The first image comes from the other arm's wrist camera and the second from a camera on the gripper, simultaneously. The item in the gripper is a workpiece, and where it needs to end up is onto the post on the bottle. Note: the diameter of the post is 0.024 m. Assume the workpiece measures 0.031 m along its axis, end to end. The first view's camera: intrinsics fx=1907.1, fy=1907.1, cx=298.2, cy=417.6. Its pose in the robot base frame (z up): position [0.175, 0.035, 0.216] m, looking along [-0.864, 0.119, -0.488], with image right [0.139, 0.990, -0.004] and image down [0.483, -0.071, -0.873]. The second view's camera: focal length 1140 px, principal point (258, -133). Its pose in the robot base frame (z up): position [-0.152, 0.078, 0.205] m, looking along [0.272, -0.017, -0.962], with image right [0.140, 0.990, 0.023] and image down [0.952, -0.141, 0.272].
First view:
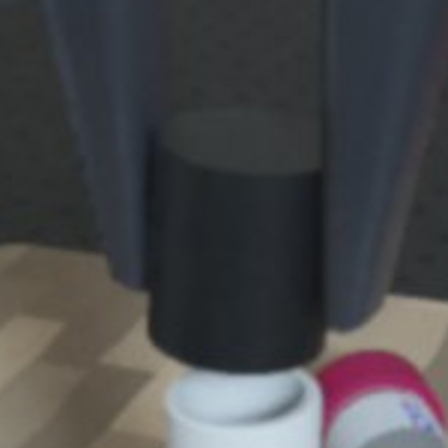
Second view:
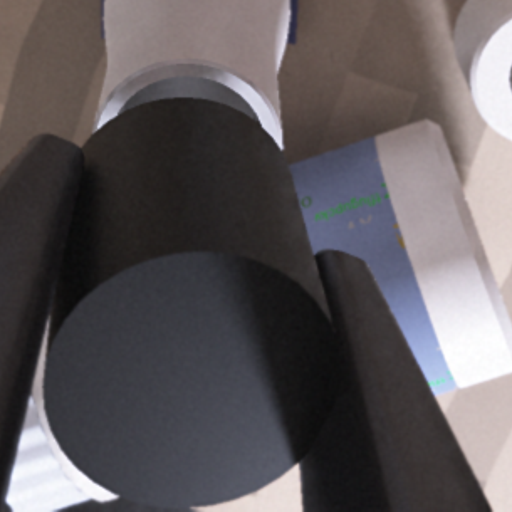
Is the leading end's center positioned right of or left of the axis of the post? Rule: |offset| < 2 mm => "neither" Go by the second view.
neither
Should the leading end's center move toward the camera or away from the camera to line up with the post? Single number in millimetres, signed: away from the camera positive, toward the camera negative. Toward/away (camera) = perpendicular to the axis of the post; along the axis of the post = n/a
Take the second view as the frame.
-1.4
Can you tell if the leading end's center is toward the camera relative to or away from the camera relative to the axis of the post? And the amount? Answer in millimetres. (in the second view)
1.4 mm away
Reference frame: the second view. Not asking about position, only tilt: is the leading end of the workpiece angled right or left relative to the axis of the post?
left
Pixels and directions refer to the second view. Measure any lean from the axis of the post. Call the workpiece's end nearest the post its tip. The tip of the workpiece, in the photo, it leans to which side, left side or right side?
left
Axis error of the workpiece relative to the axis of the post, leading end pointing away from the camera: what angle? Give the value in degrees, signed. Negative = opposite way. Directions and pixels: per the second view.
2
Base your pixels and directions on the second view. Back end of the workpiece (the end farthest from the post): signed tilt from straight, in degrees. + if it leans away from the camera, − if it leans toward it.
-2°
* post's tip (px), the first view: (242, 392)
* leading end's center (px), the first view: (236, 336)
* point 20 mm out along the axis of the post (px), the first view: (239, 273)
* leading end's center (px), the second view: (178, 202)
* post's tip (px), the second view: (187, 147)
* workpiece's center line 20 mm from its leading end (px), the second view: (187, 308)
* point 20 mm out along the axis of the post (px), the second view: (180, 241)
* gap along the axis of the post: 10.2 mm
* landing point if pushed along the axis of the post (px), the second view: (182, 157)
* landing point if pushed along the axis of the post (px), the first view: (237, 396)
